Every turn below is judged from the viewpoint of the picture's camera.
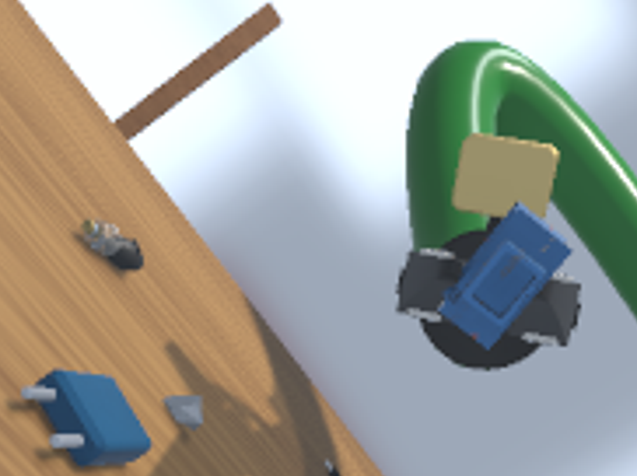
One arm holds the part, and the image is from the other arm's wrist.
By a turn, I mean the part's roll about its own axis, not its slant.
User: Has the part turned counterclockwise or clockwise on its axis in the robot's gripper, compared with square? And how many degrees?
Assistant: 27 deg clockwise
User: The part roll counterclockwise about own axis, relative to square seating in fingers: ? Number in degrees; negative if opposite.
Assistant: -27
